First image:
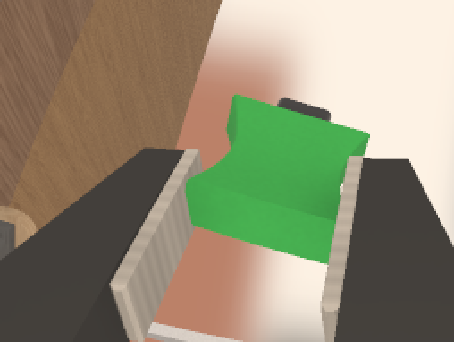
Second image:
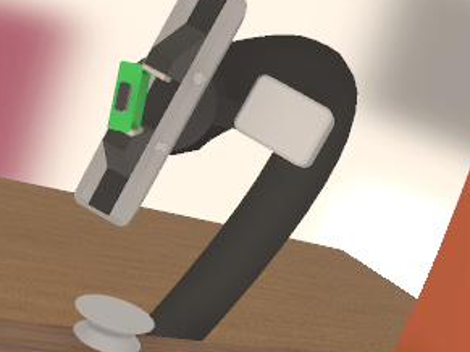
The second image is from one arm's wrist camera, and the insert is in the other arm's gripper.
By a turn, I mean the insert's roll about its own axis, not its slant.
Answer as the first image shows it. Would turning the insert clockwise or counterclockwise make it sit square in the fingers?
counterclockwise
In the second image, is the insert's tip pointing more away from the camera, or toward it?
toward
